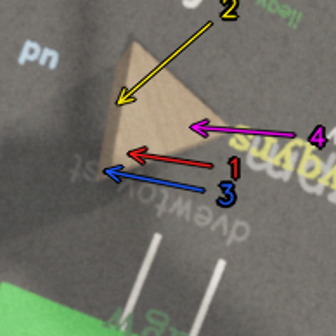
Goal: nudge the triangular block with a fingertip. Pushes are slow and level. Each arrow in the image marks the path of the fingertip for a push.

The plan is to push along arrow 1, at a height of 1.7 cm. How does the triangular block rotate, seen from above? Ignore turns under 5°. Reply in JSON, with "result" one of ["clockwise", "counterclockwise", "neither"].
{"result": "clockwise"}
